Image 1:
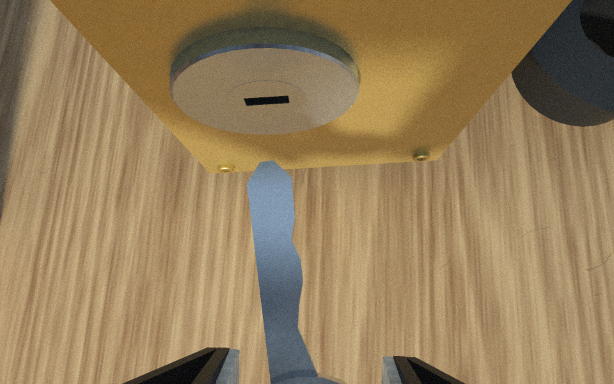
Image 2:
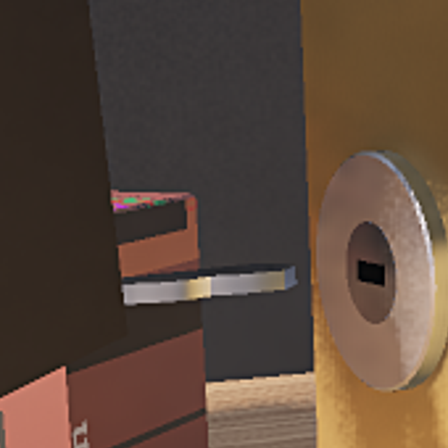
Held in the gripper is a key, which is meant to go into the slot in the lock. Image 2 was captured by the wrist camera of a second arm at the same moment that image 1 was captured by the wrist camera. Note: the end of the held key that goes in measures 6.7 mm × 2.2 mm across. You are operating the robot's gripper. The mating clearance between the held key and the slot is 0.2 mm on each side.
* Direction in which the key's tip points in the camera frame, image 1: [-0.15, -0.96, 0.24]
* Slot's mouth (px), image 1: (266, 100)
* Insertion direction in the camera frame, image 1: [-0.05, -0.97, 0.24]
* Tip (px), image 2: (291, 274)
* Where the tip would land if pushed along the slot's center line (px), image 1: (265, 98)
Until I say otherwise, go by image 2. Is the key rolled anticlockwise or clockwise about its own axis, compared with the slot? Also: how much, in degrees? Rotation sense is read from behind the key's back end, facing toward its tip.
Clockwise, 1°
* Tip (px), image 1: (267, 163)
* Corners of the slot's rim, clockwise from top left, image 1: (243, 98), (288, 95), (289, 102), (246, 105)
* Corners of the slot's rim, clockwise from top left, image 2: (356, 259), (384, 265), (385, 286), (357, 280)
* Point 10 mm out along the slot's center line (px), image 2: (297, 279)
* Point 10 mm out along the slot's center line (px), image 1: (268, 160)
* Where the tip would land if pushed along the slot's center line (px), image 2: (370, 267)
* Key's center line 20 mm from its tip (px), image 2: (139, 290)
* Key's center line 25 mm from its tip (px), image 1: (290, 335)
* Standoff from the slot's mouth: 10.8 mm
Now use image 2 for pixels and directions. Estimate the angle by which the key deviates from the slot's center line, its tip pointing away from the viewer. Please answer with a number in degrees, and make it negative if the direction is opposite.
+6
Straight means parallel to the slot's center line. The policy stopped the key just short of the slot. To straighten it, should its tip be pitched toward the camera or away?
Its tip should be pitched toward the camera.
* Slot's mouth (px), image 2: (371, 272)
